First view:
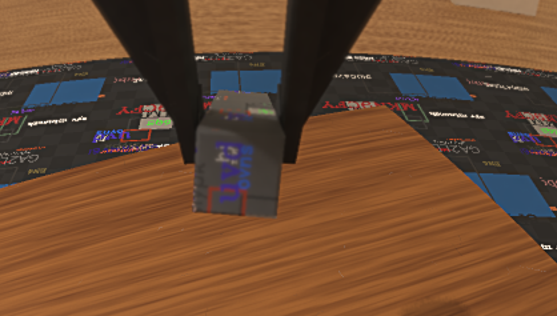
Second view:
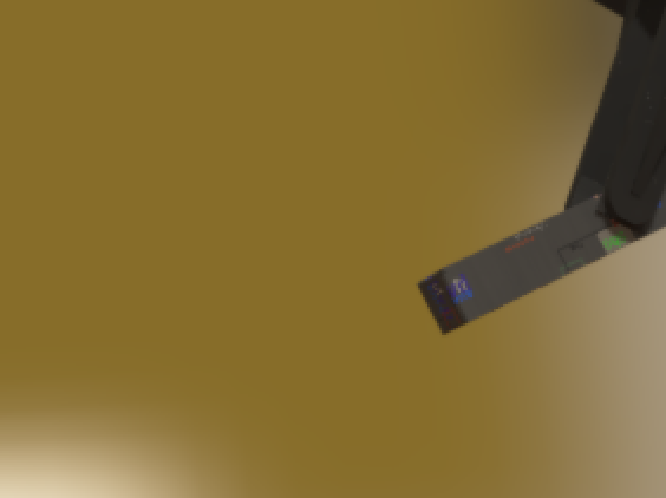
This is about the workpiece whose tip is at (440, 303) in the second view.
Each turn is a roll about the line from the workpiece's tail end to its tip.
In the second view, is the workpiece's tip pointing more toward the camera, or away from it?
Toward
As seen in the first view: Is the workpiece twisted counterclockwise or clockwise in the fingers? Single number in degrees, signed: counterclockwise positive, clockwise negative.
-5
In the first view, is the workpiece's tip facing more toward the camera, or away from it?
Away
